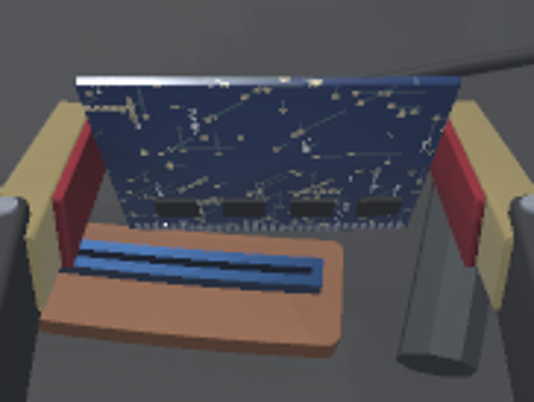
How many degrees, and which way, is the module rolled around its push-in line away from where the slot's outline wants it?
4° counterclockwise.
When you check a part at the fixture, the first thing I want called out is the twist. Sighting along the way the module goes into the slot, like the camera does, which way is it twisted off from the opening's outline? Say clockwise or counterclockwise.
counterclockwise
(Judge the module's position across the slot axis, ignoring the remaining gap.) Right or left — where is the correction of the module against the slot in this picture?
Left
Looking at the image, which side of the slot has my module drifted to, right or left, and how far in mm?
Right, 20.7 mm
